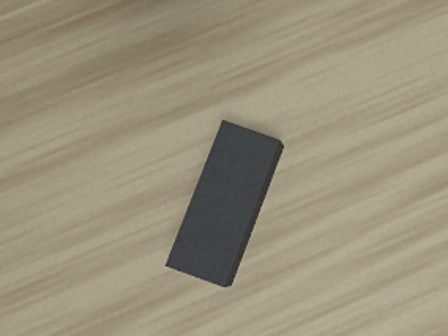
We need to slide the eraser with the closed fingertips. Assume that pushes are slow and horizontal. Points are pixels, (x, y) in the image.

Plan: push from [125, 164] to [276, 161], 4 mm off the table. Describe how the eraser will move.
It slides, and turns clockwise by about 45° (seen from above).
